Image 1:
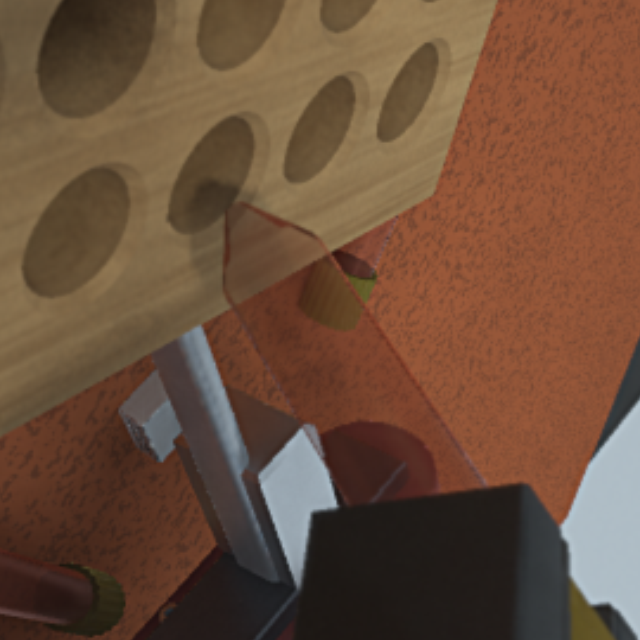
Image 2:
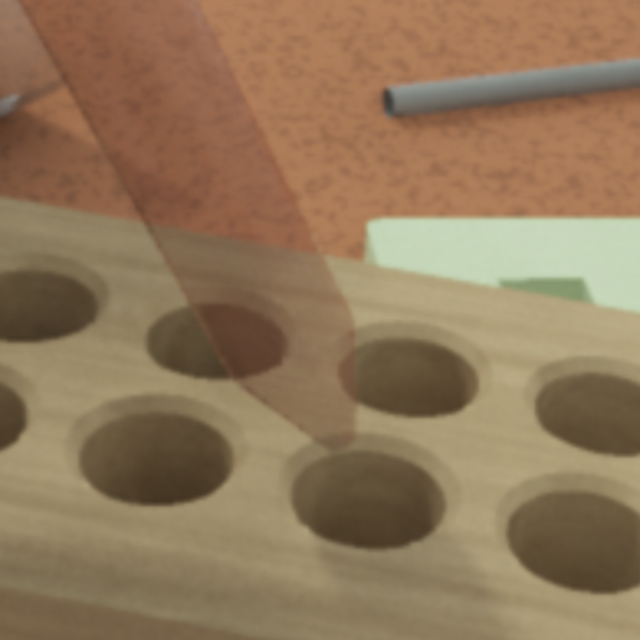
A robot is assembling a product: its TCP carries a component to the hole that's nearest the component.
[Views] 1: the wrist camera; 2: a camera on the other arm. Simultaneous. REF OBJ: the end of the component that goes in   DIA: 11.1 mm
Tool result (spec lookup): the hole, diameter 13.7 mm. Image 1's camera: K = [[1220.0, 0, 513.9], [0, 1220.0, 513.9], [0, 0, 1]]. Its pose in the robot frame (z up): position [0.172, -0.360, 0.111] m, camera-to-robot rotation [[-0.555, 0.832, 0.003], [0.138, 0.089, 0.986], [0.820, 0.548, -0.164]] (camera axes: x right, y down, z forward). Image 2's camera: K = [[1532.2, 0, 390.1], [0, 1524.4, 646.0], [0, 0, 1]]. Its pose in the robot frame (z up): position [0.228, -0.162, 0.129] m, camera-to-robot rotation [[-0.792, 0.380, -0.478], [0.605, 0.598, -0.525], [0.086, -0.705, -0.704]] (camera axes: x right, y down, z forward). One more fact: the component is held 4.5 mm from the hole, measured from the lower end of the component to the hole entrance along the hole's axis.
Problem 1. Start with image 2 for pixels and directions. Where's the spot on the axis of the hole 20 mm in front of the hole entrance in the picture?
(389, 289)
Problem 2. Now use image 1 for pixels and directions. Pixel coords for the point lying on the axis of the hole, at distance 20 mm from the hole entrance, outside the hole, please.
(373, 281)
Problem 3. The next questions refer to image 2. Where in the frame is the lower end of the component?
(342, 441)
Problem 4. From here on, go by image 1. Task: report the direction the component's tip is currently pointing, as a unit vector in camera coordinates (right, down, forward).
[-0.49, -0.72, 0.49]
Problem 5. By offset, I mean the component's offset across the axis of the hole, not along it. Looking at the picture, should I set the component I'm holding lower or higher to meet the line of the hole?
higher
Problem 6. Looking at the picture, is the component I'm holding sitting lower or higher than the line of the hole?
lower
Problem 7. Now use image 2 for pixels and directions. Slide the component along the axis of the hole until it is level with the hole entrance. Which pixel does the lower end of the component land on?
(338, 483)
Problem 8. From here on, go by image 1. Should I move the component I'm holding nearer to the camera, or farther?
I should move it farther.
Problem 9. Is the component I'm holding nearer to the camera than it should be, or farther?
It's nearer than it should be.
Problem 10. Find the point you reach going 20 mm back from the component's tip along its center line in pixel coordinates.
(318, 339)
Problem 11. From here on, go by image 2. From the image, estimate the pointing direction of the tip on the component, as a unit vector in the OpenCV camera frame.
[0.40, 0.71, 0.59]
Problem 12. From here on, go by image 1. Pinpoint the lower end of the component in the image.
(237, 212)
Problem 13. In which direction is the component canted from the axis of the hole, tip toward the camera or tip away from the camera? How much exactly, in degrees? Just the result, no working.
23.5 deg away
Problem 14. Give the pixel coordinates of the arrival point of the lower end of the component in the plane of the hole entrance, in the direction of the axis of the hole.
(203, 190)
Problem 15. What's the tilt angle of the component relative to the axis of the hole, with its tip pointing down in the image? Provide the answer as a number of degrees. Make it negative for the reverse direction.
-16.9
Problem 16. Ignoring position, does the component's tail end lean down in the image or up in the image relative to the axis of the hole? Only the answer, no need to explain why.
Down
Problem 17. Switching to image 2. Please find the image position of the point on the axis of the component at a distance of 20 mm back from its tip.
(234, 238)
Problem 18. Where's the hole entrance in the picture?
(369, 488)
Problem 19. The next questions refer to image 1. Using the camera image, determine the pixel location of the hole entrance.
(220, 182)
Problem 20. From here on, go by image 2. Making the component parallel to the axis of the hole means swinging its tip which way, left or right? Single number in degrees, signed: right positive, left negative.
-28.4
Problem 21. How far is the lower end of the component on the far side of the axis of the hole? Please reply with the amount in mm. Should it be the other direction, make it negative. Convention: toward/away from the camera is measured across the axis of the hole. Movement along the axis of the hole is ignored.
0.4
